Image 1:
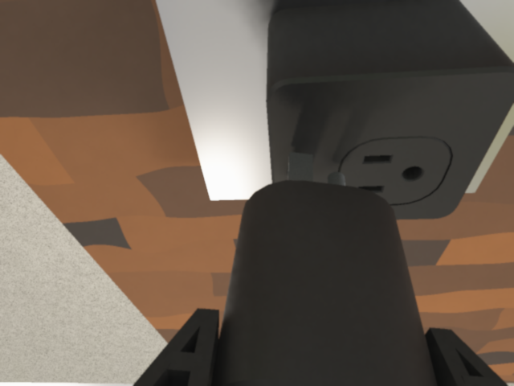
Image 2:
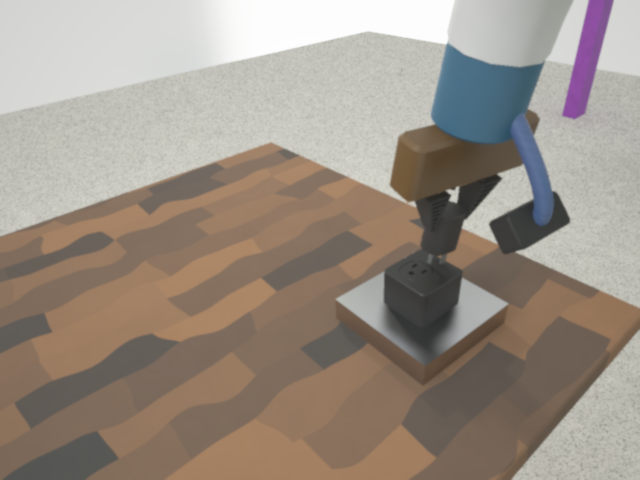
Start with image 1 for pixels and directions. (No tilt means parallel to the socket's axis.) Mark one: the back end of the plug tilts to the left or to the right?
left

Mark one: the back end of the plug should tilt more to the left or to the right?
right

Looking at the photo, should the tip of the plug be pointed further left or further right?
It should be pointed further left.

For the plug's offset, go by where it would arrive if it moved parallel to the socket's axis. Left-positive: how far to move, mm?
-20.8 mm

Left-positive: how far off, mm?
20.8 mm

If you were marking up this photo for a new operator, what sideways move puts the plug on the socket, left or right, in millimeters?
Right, 20.8 mm

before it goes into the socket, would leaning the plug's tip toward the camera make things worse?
no

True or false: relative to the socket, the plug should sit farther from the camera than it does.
True

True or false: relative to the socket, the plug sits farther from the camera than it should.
False

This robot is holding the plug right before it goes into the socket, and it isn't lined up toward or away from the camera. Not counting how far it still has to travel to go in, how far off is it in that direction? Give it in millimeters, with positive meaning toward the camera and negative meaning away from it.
+9.2 mm

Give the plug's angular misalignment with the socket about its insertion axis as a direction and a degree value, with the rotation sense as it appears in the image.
clockwise 8 deg

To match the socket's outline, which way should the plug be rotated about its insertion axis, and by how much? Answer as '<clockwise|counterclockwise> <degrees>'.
counterclockwise 8
